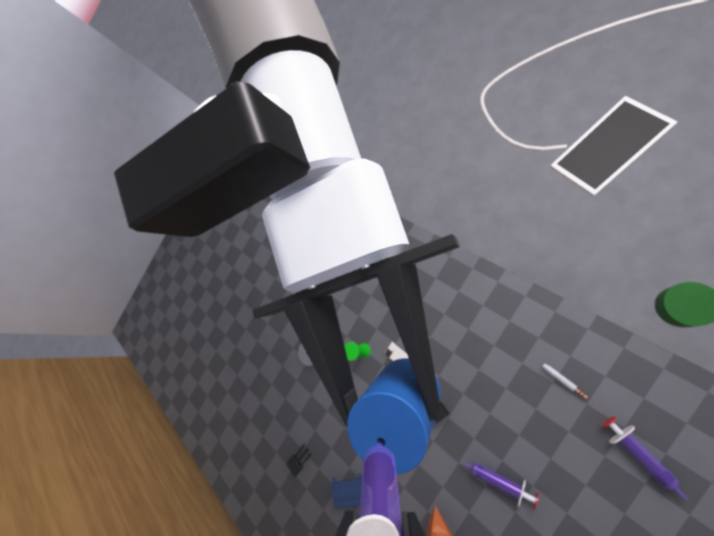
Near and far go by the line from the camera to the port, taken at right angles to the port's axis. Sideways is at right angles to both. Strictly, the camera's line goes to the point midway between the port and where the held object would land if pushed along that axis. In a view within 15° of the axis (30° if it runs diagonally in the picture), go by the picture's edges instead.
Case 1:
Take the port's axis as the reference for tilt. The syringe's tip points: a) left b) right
a
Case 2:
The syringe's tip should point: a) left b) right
b
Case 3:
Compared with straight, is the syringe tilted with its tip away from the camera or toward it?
It's tilted with its tip away from the camera.
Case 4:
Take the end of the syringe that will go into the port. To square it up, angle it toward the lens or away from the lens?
Toward the lens
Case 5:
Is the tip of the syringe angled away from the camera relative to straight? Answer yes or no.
yes
